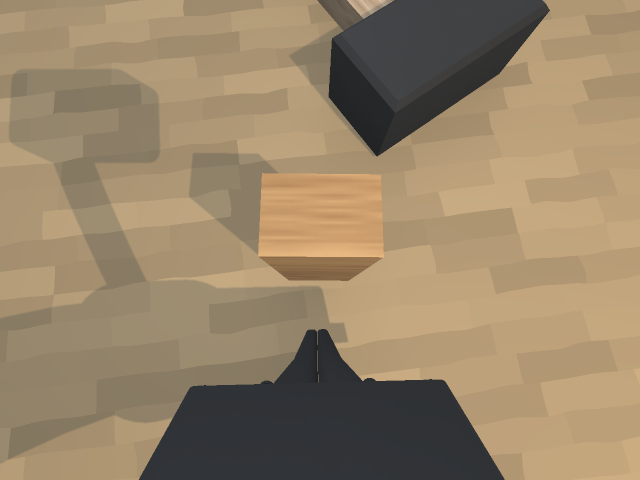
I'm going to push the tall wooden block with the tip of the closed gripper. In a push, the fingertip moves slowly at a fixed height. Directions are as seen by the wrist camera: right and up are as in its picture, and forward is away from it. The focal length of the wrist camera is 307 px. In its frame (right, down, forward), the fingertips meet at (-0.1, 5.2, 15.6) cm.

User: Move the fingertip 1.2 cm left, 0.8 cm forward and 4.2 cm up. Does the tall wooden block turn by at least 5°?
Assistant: Yes.
